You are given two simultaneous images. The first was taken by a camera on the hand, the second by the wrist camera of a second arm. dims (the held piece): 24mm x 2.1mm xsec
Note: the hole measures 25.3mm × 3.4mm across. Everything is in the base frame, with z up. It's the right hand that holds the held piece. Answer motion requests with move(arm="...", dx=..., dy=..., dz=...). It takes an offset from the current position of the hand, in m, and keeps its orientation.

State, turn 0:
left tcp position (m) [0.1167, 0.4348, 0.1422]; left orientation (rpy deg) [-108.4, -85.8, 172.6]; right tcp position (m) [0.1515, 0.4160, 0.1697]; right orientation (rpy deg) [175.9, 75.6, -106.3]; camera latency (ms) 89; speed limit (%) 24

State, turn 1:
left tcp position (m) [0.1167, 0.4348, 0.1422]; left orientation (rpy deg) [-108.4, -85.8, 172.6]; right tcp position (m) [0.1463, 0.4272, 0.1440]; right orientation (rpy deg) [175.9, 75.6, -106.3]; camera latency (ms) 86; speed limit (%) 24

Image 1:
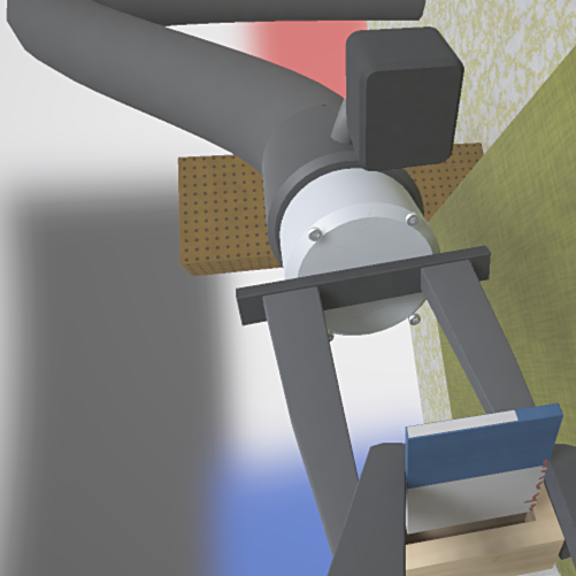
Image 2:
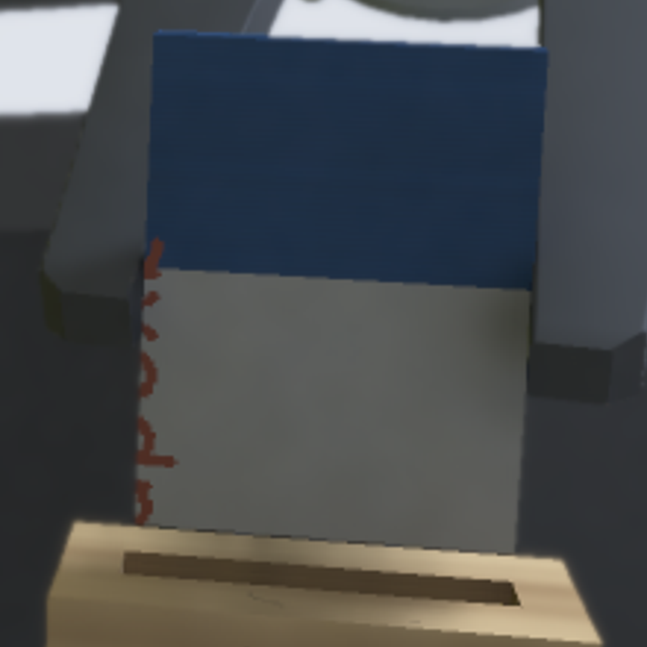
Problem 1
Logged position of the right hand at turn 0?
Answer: [0.1515, 0.4160, 0.1697]
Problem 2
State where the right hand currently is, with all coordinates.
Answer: [0.1463, 0.4272, 0.1440]
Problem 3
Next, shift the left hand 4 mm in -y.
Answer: move(arm="left", dx=0.0000, dy=-0.0040, dz=0.0000)
